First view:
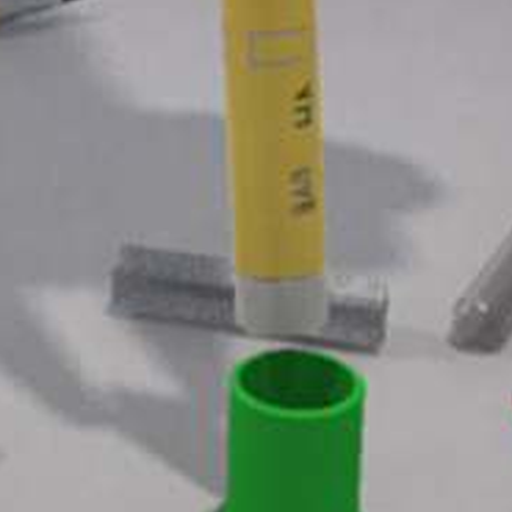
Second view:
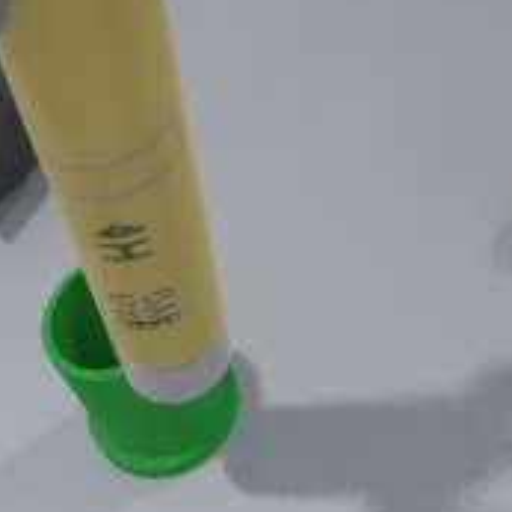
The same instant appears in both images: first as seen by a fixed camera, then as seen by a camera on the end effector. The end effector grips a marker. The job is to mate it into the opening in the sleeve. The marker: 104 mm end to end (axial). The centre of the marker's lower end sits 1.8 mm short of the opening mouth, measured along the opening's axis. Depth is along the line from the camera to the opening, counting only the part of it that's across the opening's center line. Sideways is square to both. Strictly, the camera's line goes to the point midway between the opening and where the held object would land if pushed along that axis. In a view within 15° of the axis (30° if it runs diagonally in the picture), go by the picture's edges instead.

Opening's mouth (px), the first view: (296, 380)
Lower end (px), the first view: (282, 324)
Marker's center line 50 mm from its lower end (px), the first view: (268, 17)
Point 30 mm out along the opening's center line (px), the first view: (302, 197)
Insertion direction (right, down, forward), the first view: [0.01, 0.95, 0.30]
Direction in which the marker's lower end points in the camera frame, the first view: [0.07, 0.98, 0.20]
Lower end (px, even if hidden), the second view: (177, 356)
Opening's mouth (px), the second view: (108, 313)
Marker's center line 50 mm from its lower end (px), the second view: (99, 91)
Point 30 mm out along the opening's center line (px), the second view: (27, 177)
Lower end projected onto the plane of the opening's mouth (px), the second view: (180, 362)
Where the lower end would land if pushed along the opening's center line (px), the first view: (282, 334)

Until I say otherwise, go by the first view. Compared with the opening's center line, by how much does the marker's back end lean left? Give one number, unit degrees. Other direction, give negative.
4

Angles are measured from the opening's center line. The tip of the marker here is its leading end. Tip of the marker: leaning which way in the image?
Right

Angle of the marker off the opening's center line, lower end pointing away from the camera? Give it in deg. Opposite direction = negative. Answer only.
-6

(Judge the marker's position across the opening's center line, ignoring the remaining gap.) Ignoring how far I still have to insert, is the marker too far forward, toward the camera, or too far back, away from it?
It's too far back.

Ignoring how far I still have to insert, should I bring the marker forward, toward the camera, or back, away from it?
I should bring it forward.

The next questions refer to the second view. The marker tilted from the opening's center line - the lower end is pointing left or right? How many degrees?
Left, 5 degrees

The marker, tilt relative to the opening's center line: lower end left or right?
Left
